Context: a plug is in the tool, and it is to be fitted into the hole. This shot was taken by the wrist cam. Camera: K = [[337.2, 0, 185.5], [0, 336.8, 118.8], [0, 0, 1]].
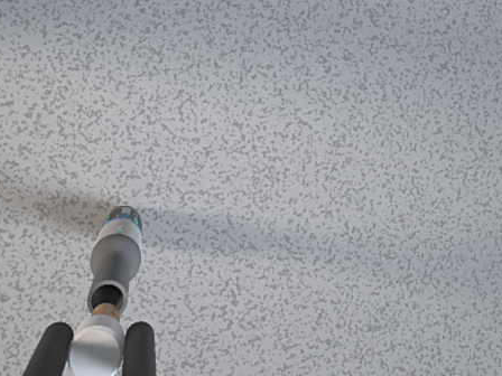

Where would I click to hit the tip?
[105, 317]

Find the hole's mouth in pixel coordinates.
[107, 300]

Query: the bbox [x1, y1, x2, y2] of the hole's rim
[90, 284, 123, 316]

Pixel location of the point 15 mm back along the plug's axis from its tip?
[100, 337]

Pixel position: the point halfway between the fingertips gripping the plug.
[100, 334]

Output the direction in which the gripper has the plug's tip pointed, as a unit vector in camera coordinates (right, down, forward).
[-0.11, 0.12, 0.99]

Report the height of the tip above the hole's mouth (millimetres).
6 mm

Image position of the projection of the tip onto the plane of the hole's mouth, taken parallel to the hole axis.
[107, 309]

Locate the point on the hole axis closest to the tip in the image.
[105, 308]

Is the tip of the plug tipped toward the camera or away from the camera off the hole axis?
Away

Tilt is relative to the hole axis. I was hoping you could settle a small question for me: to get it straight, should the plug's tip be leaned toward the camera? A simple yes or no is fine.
Yes

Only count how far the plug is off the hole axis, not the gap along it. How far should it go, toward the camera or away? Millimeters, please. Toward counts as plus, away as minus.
+4 mm

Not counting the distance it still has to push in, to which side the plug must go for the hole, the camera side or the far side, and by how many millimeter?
To the camera side, 4 mm.

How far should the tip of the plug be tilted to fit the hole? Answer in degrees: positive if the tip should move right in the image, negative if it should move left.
-2°

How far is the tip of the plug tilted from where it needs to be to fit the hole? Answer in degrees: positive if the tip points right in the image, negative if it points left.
+2°

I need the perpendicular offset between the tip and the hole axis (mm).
4 mm
